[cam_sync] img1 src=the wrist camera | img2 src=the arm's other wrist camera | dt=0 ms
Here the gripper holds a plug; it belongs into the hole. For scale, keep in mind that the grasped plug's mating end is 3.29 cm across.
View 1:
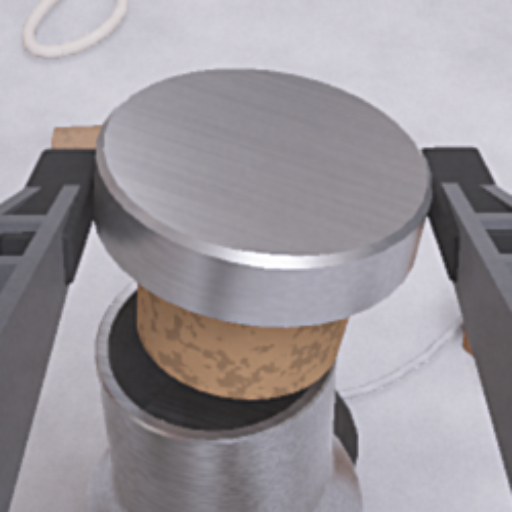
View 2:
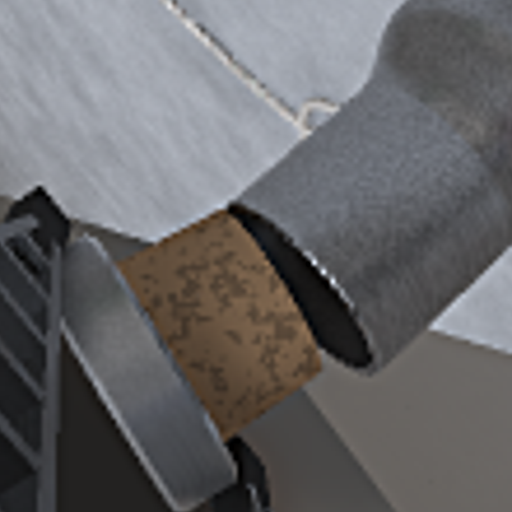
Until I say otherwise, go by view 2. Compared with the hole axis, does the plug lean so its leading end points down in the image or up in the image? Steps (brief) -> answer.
Leading end at x=269, y=291
30 mm back along its center line: x=110, y=388
If it were straight, that would be at x=129, y=414
The difference has a component of 32.2 px up in the image
At about 6.32 px/mm, that's 32.2 / 6.32 = 5.1 mm
Its rear end leans asin(5.1 / 30) = 10° that way, so its leading end points down in the image
Answer: Down

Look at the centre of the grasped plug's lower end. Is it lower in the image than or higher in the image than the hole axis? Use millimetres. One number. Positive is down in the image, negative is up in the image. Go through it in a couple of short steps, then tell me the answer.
Leading end at x=269, y=291, hole at x=299, y=292
Gap along the axis ≈ 3.9 mm
Pushed straight in, it lands at x=287, y=275
Its miss has a component of 20.6 px up in the image
Scale that way ≈ 6.13 px/mm
Offset = 20.6 / 6.13 = 3.4 mm
Answer: -3.4

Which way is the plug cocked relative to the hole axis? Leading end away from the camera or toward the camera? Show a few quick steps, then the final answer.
If it were straight, the plug would be seen about 77° from end-on
It's seen about 81° from end-on
Its rear end leans 81 - 77 = 4° away from the camera, so its leading end points toward the camera
Answer: Toward
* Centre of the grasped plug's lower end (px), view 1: x=239, y=323
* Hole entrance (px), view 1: x=216, y=339
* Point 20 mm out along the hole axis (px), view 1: x=212, y=249
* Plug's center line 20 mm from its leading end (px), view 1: x=256, y=218
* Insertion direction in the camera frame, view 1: [-0.01, 0.73, 0.68]
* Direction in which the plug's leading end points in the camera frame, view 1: [-0.14, 0.81, 0.57]
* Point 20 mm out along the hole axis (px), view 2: x=208, y=373
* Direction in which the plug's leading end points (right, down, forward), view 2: [0.85, -0.51, 0.12]
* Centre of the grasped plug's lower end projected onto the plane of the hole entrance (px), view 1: x=240, y=339

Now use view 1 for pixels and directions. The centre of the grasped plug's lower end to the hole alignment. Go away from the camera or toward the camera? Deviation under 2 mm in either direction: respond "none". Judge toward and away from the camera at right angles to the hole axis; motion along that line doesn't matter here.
none

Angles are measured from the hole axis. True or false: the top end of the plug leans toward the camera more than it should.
False

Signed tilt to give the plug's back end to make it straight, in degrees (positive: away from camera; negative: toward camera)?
-7°

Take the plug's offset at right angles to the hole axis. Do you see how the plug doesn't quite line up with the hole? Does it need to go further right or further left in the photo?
It needs to go further left.

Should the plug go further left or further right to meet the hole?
left
